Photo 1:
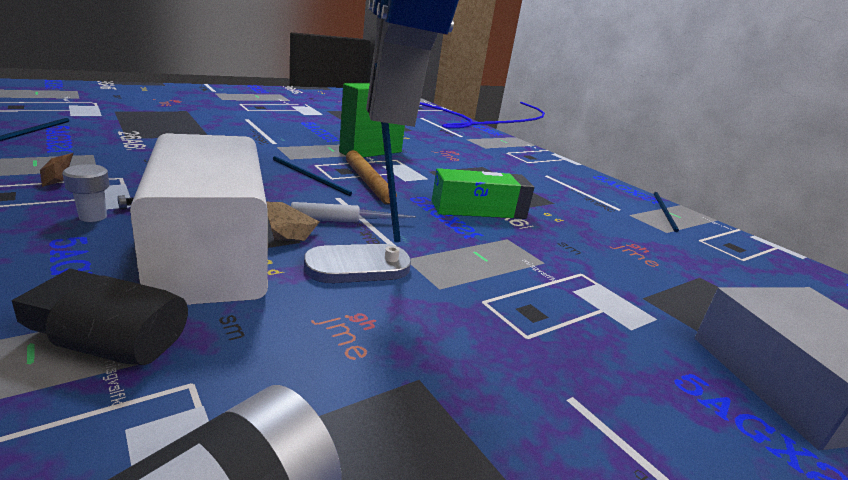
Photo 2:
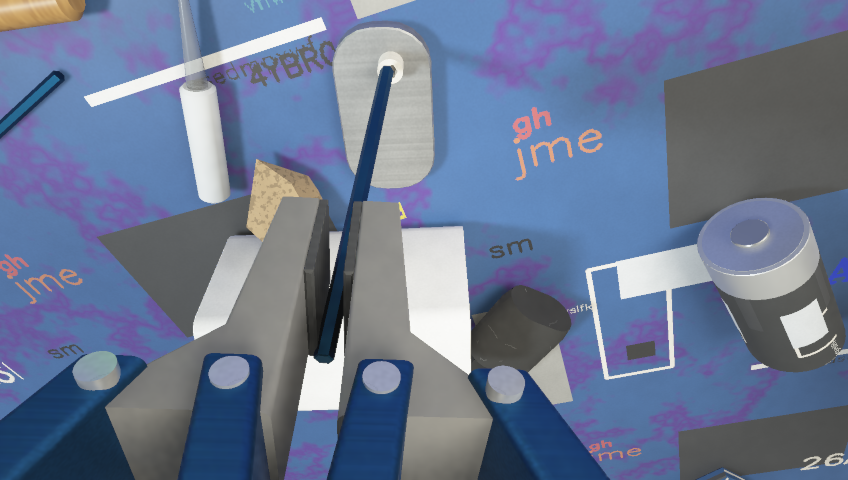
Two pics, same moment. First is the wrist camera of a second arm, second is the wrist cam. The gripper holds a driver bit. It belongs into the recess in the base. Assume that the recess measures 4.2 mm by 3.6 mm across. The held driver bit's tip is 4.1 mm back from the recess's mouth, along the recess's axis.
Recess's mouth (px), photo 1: [392, 249]
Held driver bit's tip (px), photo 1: [397, 241]
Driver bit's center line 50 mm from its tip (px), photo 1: [386, 142]
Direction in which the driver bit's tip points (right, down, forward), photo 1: [0.07, 0.91, 0.41]
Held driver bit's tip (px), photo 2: [387, 70]
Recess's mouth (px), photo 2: [390, 71]
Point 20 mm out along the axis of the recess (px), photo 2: [386, 105]
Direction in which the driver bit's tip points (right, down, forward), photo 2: [0.09, -0.78, 0.62]
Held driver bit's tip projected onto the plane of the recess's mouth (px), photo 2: [387, 64]
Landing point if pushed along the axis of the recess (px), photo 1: [396, 248]

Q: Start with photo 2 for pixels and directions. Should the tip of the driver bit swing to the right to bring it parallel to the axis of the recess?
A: No

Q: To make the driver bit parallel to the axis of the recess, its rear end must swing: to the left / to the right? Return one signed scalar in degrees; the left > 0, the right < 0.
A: -3.1

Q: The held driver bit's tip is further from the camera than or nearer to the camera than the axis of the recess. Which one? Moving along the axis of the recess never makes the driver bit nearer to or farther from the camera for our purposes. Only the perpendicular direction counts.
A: Nearer

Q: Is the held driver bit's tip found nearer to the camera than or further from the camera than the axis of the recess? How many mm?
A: Nearer, 2.0 mm

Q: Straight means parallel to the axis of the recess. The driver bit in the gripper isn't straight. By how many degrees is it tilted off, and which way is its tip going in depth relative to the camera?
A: 11.7°, tip toward the camera

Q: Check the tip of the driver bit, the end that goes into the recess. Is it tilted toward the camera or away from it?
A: Toward the camera

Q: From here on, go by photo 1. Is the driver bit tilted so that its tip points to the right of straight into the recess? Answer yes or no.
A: yes
